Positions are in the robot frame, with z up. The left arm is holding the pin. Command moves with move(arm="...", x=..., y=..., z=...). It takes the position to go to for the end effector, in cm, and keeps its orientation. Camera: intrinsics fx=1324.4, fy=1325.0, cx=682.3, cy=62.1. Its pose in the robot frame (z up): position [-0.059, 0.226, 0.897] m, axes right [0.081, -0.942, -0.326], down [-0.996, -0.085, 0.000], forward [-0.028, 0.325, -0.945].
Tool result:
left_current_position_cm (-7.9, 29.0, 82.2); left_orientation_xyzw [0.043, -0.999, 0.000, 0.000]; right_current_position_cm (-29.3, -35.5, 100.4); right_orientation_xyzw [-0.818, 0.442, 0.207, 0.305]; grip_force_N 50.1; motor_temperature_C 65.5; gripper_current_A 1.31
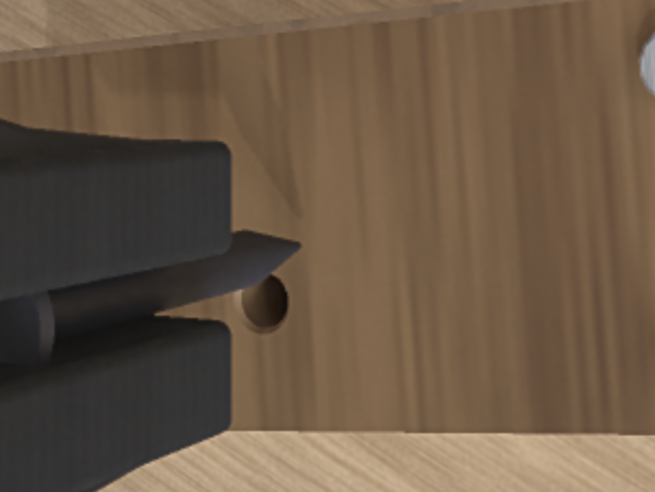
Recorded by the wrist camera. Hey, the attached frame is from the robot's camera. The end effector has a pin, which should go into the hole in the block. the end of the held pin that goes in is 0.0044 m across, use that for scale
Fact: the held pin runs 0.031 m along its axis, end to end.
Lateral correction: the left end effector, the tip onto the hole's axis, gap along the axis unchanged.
move(arm="left", x=-8.4, y=29.4, z=82.2)
